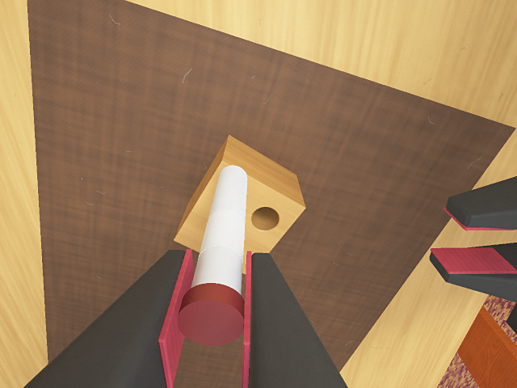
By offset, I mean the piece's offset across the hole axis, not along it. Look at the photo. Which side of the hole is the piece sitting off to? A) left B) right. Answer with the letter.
A
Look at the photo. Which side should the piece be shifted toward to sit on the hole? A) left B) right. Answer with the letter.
B
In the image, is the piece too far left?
Yes
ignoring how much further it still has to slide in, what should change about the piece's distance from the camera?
make it farther
